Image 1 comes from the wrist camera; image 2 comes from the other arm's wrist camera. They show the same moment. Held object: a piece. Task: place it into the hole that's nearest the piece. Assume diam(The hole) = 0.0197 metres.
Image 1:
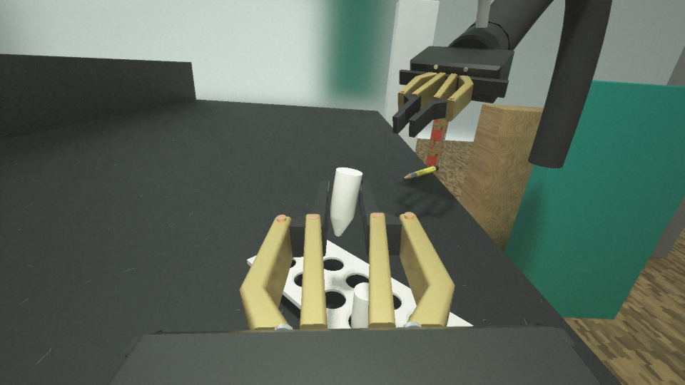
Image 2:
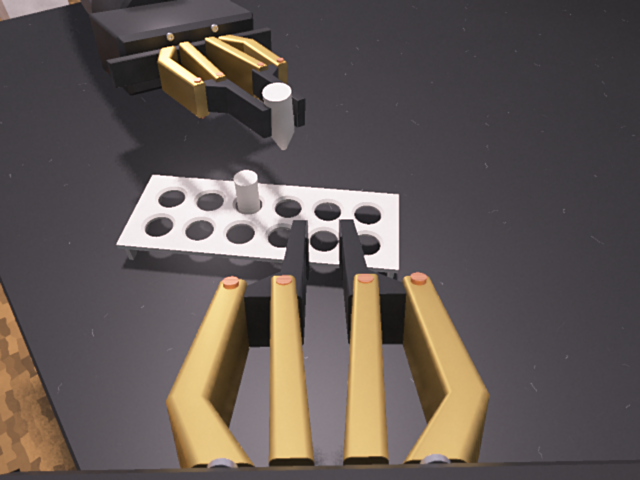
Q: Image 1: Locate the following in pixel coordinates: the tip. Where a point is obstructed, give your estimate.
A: [337, 234]
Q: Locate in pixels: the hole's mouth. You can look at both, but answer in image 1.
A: [332, 296]
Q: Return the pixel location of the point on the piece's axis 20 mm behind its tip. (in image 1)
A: [343, 206]
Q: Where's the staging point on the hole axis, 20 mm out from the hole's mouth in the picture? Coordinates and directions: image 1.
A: [334, 274]
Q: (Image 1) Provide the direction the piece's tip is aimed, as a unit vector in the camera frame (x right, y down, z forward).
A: [-0.17, 0.93, 0.32]
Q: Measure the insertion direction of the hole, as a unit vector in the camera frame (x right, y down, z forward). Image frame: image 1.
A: [-0.06, 0.92, 0.39]
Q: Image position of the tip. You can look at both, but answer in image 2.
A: [283, 147]
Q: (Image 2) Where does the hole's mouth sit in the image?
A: [288, 206]
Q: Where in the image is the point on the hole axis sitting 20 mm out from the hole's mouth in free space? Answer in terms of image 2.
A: [287, 185]
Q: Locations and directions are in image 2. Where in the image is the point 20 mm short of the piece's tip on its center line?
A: [280, 123]
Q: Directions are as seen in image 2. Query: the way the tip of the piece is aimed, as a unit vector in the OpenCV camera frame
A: [0.03, 0.58, 0.81]
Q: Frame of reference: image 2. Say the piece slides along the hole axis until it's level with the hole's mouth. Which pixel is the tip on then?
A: [286, 206]
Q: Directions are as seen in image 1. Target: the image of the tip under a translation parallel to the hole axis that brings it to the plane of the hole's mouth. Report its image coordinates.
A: [333, 297]
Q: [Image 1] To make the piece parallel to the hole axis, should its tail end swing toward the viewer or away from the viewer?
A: Toward
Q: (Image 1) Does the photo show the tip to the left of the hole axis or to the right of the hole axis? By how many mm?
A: 0.8 mm right
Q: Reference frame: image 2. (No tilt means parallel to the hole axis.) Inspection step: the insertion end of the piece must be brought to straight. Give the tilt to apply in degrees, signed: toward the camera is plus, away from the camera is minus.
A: 7°
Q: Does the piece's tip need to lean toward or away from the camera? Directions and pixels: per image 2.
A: It needs to lean toward the camera.
